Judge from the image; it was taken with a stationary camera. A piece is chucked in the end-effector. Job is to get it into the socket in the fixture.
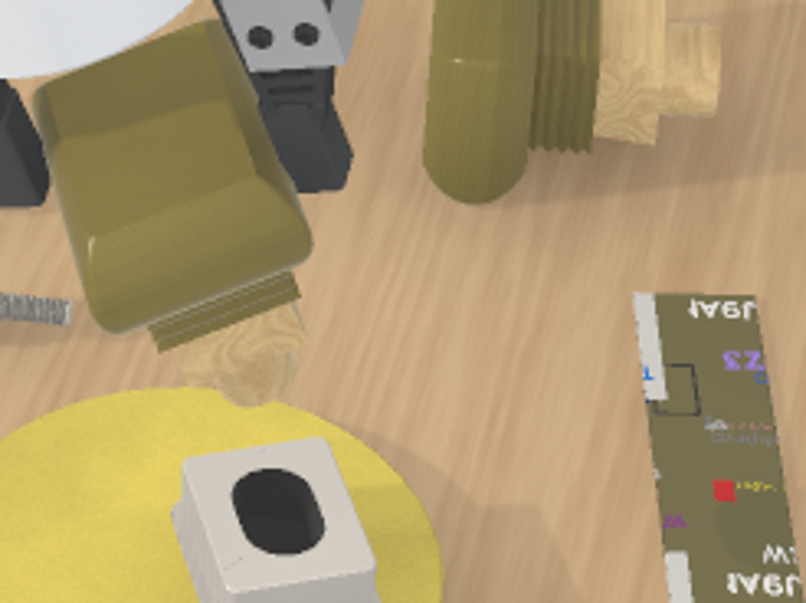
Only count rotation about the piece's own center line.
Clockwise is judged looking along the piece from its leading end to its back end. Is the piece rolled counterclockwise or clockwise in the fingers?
Clockwise
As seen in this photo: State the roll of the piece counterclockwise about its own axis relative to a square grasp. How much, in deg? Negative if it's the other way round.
26.4
